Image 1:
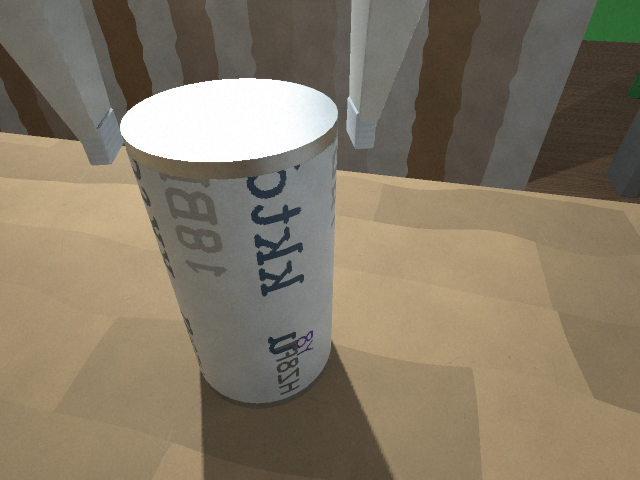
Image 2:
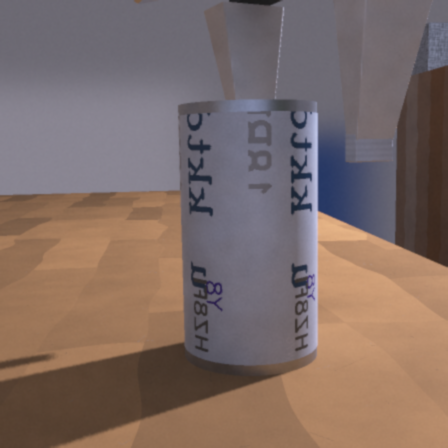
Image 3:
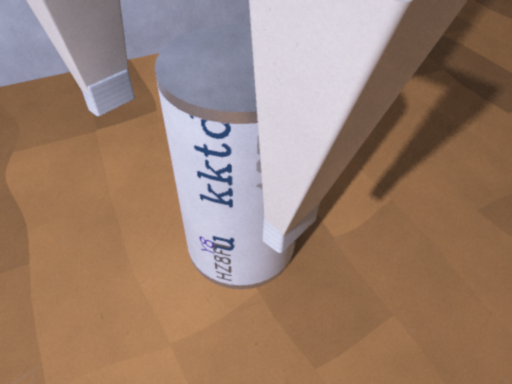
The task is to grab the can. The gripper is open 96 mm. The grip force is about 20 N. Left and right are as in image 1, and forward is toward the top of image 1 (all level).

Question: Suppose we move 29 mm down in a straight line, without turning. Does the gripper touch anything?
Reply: No.
